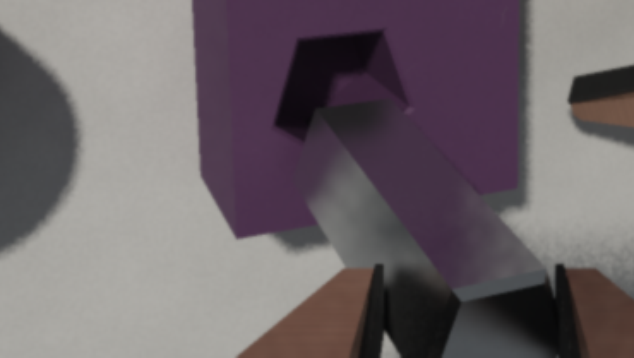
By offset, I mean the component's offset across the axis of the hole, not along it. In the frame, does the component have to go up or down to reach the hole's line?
It has to go up in the frame.
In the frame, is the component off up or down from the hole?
down
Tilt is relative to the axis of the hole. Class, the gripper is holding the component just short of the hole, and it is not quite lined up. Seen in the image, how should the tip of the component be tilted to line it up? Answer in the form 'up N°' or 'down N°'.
down 6°
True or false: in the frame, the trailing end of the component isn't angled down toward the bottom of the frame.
False
